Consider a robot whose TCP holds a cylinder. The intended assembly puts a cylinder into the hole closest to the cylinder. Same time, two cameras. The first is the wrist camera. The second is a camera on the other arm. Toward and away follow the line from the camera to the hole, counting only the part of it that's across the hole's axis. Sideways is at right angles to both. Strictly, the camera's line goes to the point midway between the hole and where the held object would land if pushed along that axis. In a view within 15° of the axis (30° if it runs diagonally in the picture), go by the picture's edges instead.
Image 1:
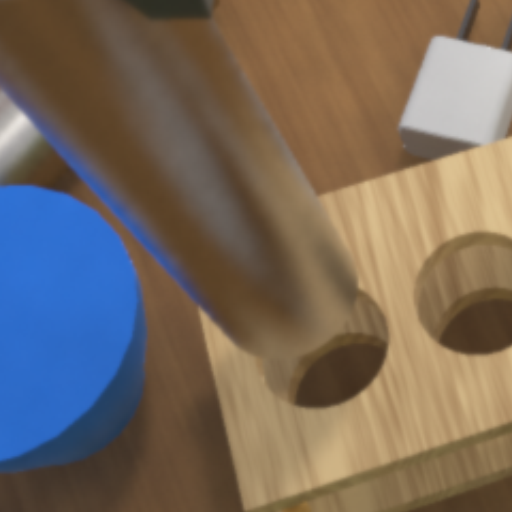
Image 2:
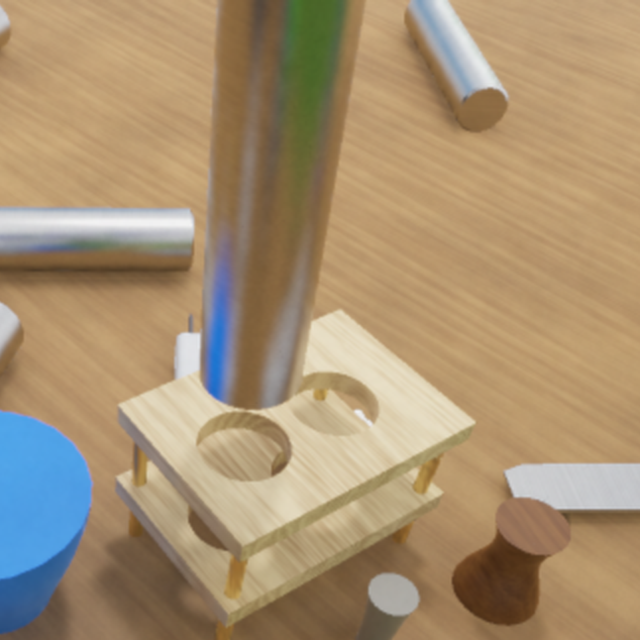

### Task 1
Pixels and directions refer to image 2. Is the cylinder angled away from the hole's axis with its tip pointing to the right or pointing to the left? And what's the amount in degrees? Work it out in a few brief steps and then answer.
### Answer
Tip at (249, 376)
50 mm back along its center line: (267, 217)
If it were straight, that would be at (278, 216)
The difference has a component of 10.9 px to the left
At about 4.39 px/mm, that's 10.9 / 4.39 = 2.5 mm
Its tail end leans asin(2.5 / 50) = 3° that way, so its tip points to the right
Final answer: Right, 3°
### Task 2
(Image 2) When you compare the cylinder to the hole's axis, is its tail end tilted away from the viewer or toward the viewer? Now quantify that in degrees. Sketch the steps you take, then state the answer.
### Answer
Tip at (249, 376)
50 mm back along its center line: (267, 217)
If it were straight, that would be at (278, 216)
The difference has a component of 2.7 px toward the viewer
At about 2.46 px/mm, that's 2.7 / 2.46 = 1.1 mm
Its tail end leans asin(1.1 / 50) = 1° that way, so its tip points away from the viewer
Final answer: Toward, 1°
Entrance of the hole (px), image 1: (321, 343)
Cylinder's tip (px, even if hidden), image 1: (287, 292)
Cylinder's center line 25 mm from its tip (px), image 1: (250, 241)
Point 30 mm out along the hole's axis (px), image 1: (291, 291)
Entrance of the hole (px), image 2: (244, 445)
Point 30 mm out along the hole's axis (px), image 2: (258, 369)
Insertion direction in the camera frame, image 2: [-0.04, 0.65, 0.76]
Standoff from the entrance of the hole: 26.4 mm
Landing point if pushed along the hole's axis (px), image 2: (237, 443)
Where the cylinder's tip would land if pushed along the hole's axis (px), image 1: (314, 337)
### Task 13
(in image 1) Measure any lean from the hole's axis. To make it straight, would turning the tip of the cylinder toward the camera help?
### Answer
No
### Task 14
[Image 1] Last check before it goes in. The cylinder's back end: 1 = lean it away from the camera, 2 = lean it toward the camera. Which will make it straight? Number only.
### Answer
2
